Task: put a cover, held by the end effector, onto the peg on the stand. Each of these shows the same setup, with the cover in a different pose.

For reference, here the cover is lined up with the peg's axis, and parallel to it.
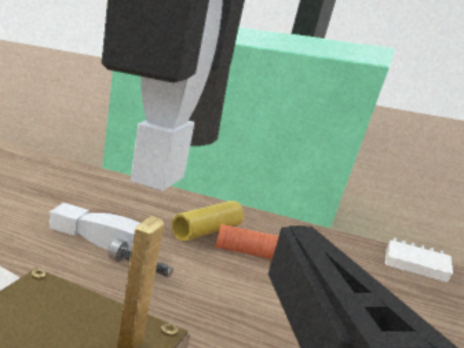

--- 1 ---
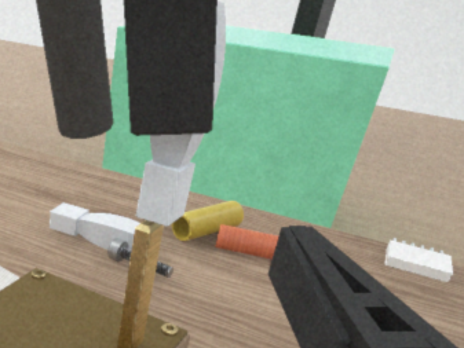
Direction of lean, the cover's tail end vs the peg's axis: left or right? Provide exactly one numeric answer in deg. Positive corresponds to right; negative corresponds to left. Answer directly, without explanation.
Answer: 2
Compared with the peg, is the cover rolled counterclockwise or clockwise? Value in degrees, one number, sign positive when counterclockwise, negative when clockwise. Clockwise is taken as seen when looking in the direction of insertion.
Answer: 4
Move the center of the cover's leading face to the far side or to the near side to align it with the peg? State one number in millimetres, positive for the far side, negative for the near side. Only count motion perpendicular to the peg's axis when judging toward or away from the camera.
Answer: -2.2
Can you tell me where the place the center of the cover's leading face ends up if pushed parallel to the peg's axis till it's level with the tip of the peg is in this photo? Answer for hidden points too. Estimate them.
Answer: (159, 219)

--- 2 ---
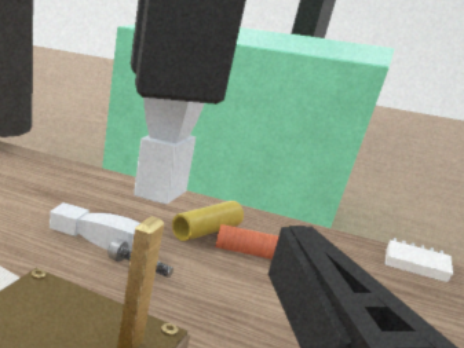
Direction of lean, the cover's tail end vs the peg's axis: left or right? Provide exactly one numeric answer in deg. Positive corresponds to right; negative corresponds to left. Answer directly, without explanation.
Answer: -1
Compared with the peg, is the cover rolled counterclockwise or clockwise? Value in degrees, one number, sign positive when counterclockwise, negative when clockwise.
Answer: 1
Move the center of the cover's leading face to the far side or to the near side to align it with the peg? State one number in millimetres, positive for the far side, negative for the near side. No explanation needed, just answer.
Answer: 0.9
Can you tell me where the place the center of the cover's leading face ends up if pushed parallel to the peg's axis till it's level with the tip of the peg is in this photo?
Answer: (155, 223)

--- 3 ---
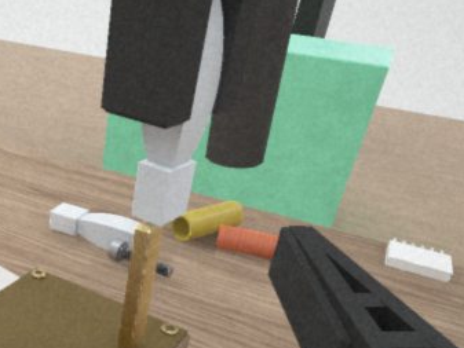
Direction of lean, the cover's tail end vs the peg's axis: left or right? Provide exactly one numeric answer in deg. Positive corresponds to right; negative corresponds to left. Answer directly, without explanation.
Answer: 0
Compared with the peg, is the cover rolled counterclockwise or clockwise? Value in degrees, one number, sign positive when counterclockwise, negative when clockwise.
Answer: -7
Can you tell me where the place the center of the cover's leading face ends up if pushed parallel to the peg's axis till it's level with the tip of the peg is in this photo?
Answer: (157, 222)
